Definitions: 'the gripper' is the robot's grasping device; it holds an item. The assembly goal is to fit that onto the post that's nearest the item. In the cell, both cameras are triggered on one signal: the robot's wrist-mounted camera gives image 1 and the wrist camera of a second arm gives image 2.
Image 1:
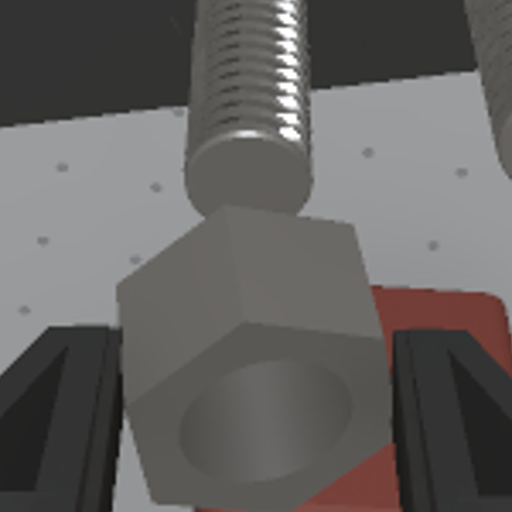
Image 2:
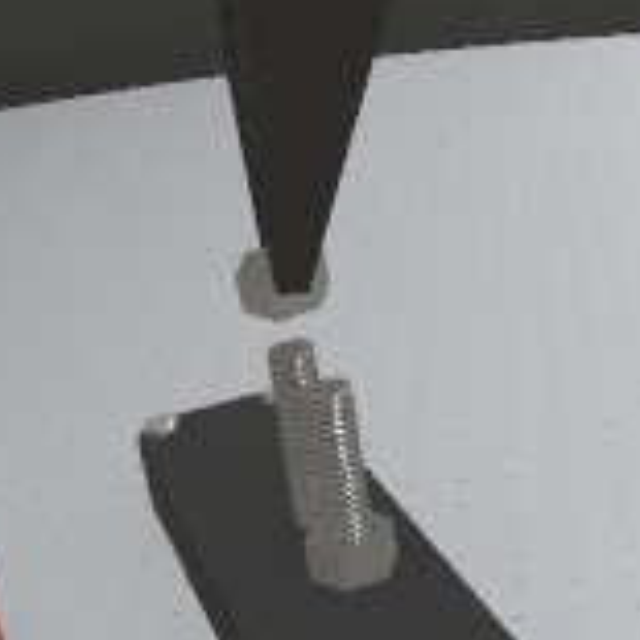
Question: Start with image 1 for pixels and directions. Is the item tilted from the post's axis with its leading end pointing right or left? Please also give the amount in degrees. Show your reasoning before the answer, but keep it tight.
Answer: Leading end at (245, 296)
10 mm back along its center line: (278, 490)
If it were straight, that would be at (241, 484)
The difference has a component of 36.9 px right
At about 21.32 px/mm, that's 36.9 / 21.32 = 1.7 mm
Its back end leans asin(1.7 / 10) = 10° that way, so its leading end points left
Answer: Left, 10°
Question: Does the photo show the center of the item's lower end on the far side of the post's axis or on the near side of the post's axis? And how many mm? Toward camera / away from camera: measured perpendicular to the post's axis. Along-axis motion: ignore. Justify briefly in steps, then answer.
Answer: Image 1: leading end at (245, 296), post at (248, 185)
Image 2: leading end at (286, 298), post at (290, 348)
Let g be the gap along the axis, d the offset away from image 1's camera, and s the offset to the right in image 1
s ≈ 0.0 mm
In image 1 it looks 5.4 mm out along the axis: 0.71 g + 0.71 d = 5.4
In image 2 it looks 0.7 mm across the axis (right is positive): -1.0 d + 0.06 s = 0.7
Solving: g = 8.3 mm, d = -0.7 mm
Answer: Near side, 0.7 mm
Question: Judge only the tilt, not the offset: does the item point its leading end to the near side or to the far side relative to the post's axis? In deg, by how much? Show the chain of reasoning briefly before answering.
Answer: If it were straight, the item would be seen about 49° from end-on
It's seen about 53° from end-on
Its back end leans 53 - 49 = 4° to the far side, so its leading end points to the near side
Answer: Near side, 4°
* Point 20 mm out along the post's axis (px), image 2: (271, 230)
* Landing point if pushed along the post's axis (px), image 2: (294, 347)
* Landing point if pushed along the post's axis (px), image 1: (247, 175)
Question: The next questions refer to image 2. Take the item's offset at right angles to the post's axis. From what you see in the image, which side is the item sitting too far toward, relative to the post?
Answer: The right
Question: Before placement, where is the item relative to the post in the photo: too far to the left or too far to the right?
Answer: It's too far to the right.
